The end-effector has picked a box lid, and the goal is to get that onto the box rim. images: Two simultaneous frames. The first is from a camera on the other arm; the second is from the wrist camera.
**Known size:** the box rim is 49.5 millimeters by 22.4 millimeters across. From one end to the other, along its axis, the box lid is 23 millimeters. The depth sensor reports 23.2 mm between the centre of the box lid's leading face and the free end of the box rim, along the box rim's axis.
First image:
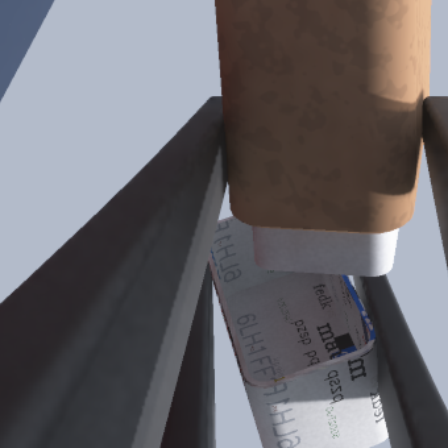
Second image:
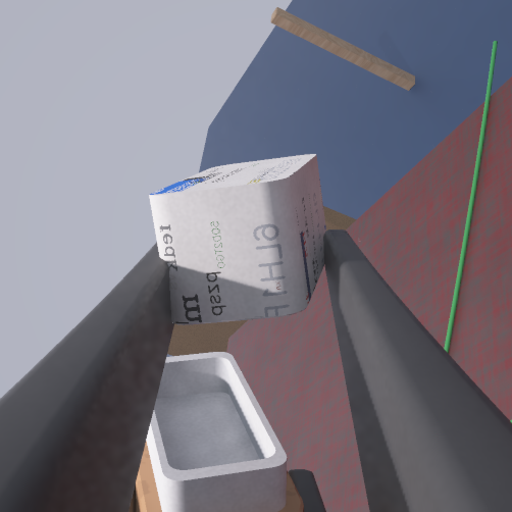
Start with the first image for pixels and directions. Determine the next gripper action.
Tilt the box lid's tail end 8° to the left and 6° nearer to the camera, pivoting on its leading end. Twist it 25° anticlockwise, as seen from its tail end. Shift the box lid 12.1 mm to the right and 8.6 mm nearer to the camera. Then push it straight on.

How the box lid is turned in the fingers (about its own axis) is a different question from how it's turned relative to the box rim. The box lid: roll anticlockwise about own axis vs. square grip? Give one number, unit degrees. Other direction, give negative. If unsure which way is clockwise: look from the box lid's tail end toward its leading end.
-10

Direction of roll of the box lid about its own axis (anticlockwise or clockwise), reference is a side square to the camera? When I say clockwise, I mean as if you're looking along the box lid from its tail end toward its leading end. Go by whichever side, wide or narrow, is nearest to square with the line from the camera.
clockwise
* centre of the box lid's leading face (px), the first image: (280, 280)
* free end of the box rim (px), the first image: (341, 196)
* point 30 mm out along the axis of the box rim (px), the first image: (344, 332)
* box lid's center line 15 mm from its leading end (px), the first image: (294, 335)
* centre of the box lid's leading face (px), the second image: (260, 283)
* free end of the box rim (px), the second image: (202, 405)
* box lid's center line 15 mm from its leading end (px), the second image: (249, 212)
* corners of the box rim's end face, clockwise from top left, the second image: (135, 360), (229, 350), (291, 464), (165, 483)
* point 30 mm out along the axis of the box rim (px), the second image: (200, 265)
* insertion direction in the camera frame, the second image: [-0.01, 0.96, 0.27]
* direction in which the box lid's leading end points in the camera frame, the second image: [0.14, 0.98, 0.17]
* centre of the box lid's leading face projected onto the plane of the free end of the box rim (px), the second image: (259, 384)
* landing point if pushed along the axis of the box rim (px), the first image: (275, 176)

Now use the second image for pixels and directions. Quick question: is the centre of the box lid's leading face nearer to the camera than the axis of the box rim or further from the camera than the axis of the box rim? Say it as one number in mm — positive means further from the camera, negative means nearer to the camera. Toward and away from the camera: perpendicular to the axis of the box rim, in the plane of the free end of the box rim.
9.0
